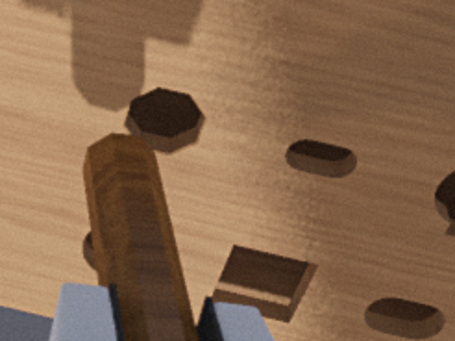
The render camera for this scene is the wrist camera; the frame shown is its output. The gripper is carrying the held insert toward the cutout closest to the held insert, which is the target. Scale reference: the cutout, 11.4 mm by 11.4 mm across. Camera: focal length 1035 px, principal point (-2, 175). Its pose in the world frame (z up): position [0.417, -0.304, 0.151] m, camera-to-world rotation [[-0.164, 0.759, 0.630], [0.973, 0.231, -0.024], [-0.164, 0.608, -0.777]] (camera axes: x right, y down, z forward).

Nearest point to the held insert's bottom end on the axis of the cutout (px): (160, 168)
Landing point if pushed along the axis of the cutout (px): (123, 114)
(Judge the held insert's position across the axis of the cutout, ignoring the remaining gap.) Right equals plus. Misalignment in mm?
-6 mm
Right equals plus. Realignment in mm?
6 mm
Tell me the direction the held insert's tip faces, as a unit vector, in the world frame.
[0.02, -0.19, -0.98]
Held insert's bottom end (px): (118, 160)
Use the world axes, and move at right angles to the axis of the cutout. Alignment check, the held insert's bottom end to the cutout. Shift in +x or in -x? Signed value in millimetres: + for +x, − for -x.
0
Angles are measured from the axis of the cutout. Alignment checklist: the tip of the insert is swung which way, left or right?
left
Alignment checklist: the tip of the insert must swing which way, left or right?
right
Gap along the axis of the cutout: 12 mm
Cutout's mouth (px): (164, 122)
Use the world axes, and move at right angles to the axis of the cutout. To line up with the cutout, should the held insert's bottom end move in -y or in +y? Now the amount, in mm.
+y, 6 mm
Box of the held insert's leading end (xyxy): [82, 132, 154, 187]
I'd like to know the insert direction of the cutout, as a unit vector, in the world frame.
[0.00, 0.00, -1.00]
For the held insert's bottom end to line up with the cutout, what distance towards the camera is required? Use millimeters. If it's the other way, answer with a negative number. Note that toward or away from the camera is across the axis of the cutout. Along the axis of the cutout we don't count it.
-1
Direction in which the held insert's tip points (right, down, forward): [-0.03, -0.63, 0.78]
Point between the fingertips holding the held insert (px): (151, 323)
